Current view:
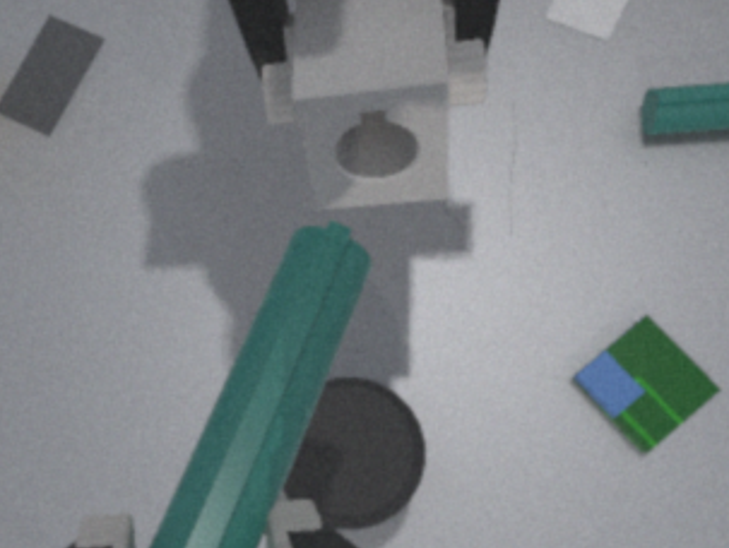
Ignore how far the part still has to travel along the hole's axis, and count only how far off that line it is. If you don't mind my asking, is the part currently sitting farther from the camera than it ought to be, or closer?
closer

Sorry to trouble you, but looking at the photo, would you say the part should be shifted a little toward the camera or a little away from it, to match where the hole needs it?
away

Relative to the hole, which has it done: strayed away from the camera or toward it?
toward

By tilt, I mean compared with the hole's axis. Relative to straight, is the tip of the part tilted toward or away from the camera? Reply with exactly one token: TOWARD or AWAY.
TOWARD

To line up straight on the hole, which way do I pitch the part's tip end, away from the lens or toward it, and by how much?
Away from the lens, 2°

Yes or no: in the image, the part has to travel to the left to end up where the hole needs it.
No

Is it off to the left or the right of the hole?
left

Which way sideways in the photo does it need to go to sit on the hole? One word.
right

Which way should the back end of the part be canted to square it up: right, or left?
It should be canted right.

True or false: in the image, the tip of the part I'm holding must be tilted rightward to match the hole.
False

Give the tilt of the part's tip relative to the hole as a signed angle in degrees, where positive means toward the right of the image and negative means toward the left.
+20°

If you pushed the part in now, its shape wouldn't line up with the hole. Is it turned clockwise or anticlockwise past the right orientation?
It's turned clockwise past it.

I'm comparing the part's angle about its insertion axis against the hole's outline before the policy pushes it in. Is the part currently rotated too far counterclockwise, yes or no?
No.

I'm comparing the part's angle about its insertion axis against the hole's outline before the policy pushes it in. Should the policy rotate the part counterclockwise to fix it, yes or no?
Yes.
